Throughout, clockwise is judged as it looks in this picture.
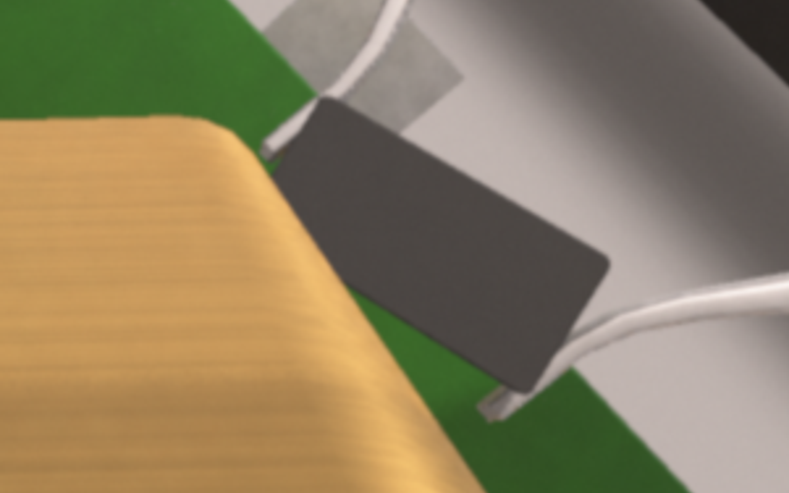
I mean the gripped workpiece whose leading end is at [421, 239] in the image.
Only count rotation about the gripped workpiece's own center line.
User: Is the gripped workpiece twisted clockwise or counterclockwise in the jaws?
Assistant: counterclockwise
